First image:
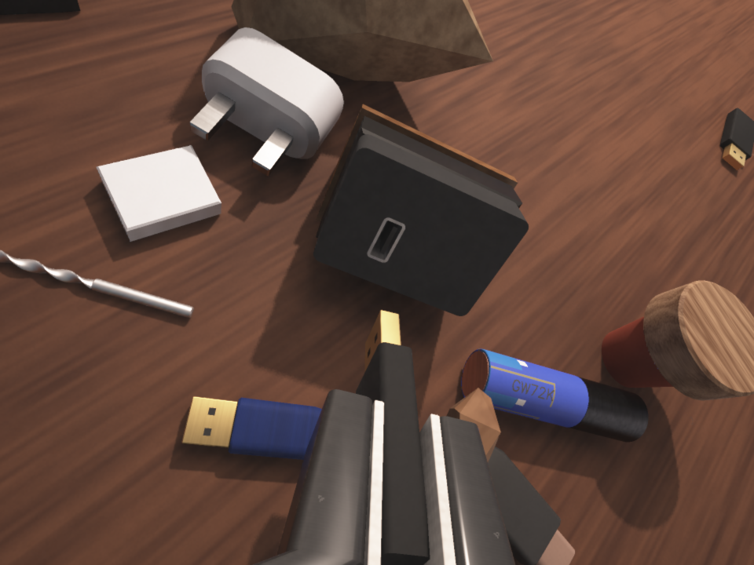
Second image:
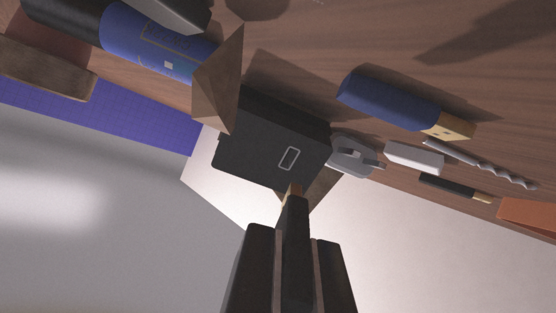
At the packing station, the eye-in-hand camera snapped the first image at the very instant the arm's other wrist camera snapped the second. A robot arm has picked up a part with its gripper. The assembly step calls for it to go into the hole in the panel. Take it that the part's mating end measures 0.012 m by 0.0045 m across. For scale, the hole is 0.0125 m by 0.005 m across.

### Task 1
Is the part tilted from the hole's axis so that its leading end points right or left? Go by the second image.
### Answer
Right

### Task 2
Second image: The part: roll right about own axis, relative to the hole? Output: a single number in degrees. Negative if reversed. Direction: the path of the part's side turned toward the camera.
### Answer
-6

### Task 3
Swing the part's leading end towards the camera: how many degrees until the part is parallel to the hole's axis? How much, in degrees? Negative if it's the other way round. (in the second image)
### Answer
7

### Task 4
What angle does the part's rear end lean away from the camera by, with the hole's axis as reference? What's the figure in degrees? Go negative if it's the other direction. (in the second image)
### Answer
-7

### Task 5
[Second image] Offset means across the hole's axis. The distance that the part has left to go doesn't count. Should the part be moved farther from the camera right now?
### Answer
Yes

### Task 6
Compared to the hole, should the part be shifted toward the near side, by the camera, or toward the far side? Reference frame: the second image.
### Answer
Toward the far side, 5.4 mm.

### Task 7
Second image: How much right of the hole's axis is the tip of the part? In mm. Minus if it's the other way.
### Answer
0.7

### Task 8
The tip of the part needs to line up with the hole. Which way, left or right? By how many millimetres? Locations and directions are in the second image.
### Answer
0.7 mm left

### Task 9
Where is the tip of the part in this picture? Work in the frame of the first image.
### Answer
(381, 329)

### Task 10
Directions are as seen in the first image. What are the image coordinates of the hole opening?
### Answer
(385, 240)

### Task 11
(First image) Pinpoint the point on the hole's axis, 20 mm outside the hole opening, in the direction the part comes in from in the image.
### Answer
(384, 278)

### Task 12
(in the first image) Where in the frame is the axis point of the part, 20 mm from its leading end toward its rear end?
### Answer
(383, 402)

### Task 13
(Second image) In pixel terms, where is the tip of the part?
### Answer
(291, 195)

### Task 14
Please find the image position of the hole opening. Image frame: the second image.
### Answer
(289, 158)

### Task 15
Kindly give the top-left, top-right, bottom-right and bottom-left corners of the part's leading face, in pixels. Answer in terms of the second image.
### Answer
(290, 181), (302, 185), (291, 208), (280, 205)

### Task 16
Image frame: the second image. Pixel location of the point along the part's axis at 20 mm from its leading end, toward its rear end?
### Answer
(289, 231)

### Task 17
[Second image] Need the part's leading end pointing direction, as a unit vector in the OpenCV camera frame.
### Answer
[0.07, -0.45, 0.89]

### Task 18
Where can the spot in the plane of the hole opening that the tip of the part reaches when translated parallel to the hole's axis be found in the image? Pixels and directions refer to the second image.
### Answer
(290, 149)

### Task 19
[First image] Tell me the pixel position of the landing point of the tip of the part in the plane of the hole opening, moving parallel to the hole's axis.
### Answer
(383, 256)

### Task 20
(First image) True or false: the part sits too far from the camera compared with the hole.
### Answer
True

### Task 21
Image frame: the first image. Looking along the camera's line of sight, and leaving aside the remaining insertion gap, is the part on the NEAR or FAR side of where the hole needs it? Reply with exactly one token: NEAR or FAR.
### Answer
FAR
